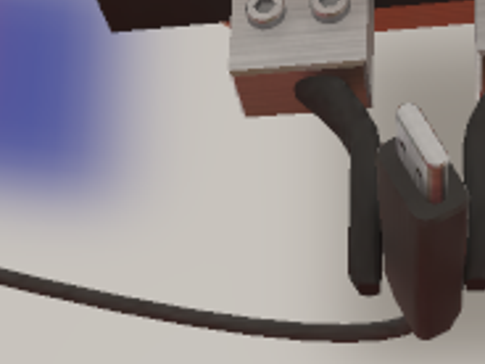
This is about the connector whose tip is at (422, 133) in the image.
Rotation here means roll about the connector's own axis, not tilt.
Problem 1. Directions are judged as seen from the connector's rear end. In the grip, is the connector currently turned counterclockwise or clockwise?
clockwise
